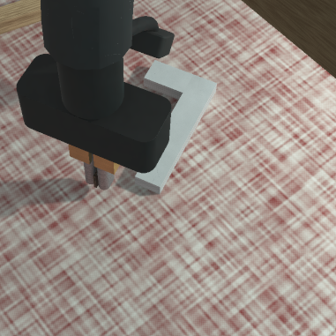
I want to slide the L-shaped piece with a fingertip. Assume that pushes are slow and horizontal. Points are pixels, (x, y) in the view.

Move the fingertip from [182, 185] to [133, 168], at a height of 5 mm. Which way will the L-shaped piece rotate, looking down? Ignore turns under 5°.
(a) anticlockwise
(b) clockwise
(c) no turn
b
